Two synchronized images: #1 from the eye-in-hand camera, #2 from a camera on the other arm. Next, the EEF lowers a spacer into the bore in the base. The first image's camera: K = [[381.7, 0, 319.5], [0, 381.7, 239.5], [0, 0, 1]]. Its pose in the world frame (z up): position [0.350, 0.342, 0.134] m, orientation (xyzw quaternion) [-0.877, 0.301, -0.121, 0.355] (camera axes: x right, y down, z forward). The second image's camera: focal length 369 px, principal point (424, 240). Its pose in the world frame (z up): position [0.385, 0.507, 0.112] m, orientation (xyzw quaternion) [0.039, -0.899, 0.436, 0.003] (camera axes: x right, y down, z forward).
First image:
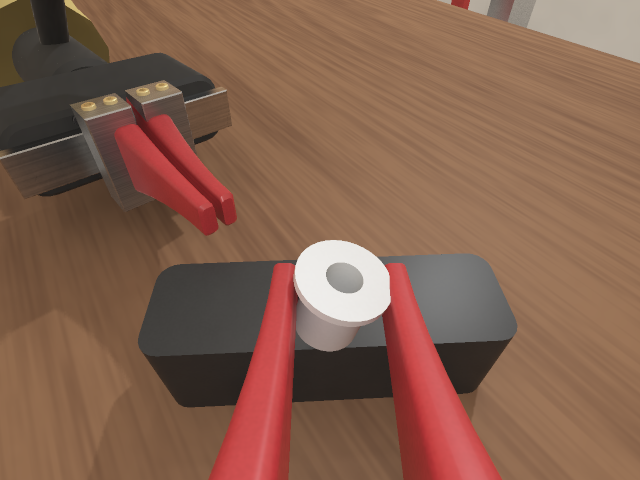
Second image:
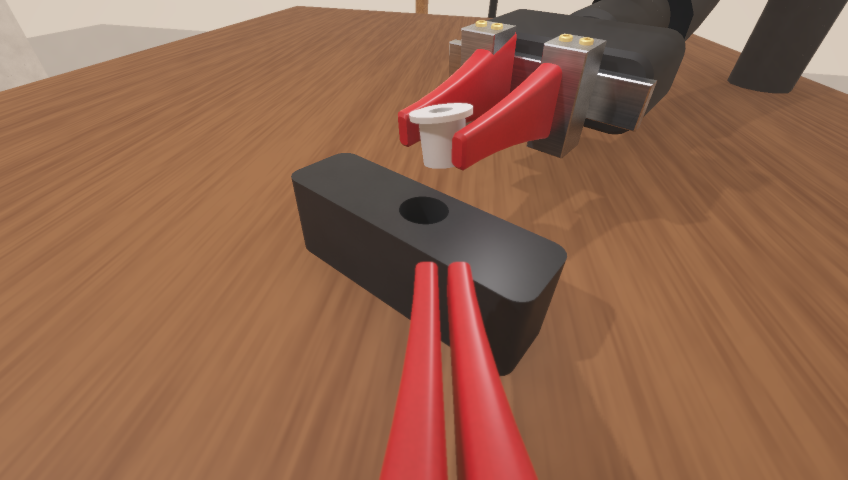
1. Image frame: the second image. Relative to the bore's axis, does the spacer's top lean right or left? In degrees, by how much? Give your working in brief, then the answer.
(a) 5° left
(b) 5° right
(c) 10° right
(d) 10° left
Leading end at (445, 161)
10 mm back along its center line: (443, 133)
If it were straight, that would be at (448, 135)
The difference has a component of 4.9 px left
At about 2.82 px/mm, that's 4.9 / 2.82 = 1.7 mm
Its top leans asin(1.7 / 10) = 10° that way, so its leading end points right
Answer: d
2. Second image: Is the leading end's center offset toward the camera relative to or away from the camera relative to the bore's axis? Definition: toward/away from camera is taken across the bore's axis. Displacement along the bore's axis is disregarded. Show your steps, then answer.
The second image: leading end at (445, 161), bore at (423, 209)
The first image: leading end at (325, 321), bore at (316, 305)
Let g be the gap along the axis, d the offset away from the second image's camera, and s the offset to the right in the second image
s ≈ 6.9 mm
In the second image it looks 18.3 mm out along the axis: 0.83 g + 0.55 d - 0.02 s = 18.3
In the first image it looks -3.9 mm out along the axis: 0.56 g - 0.65 d - 0.5 s = -3.9
Solving: g = 13.8 mm, d = 12.6 mm
Answer: Away
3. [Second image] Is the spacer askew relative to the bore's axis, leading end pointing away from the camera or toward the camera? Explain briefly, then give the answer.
If it were straight, the spacer would be seen about 64° from end-on
It's seen about 72° from end-on
Its top leans 72 - 64 = 8° away from the camera, so its leading end points toward the camera
Answer: Toward
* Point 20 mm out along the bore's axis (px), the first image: (316, 262)
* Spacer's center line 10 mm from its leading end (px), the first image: (335, 298)
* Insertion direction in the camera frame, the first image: [0.00, 0.70, 0.72]
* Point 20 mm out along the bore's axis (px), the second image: (426, 159)
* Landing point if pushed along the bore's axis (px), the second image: (443, 193)
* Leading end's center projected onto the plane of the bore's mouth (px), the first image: (324, 348)
